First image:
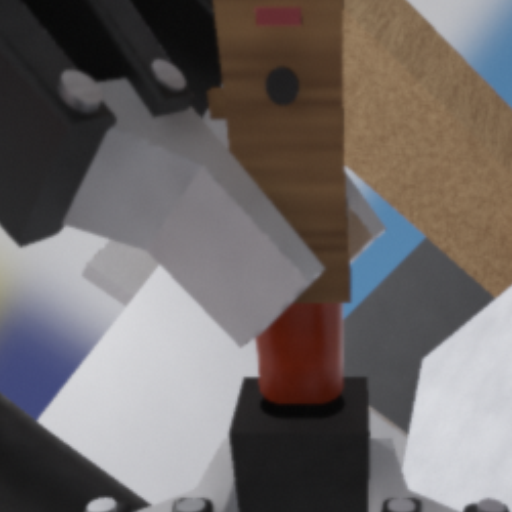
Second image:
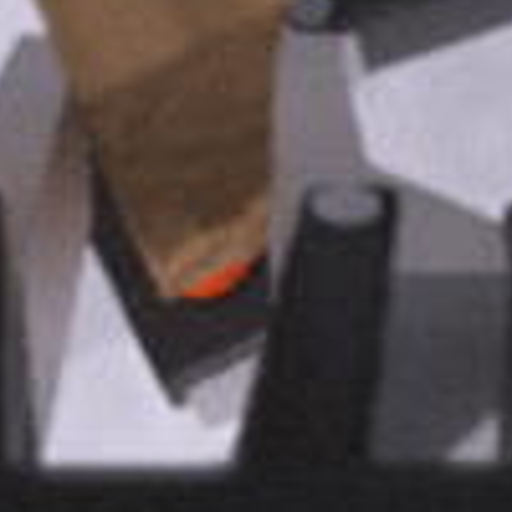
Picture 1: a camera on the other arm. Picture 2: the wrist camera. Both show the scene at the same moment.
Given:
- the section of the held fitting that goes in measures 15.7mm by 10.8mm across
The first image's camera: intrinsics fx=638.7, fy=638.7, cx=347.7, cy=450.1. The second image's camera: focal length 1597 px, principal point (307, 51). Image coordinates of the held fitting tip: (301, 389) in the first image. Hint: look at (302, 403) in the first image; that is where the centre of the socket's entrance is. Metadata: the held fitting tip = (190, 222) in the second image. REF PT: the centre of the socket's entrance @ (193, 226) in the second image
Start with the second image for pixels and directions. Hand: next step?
It's lined up and straight, so guide it straight in.

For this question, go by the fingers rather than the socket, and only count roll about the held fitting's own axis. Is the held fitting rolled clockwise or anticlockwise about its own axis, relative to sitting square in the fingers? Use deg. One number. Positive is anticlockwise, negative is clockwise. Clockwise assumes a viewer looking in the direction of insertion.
27

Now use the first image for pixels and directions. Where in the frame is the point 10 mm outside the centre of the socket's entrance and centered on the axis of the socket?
(300, 355)

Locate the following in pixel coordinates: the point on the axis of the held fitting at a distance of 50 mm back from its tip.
(285, 84)

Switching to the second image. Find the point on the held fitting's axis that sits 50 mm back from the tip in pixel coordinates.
(153, 75)

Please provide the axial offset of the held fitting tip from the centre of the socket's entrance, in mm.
3 mm

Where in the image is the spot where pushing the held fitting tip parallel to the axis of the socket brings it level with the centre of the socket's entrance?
(191, 227)

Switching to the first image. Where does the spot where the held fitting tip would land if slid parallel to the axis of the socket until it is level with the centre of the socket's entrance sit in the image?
(302, 402)
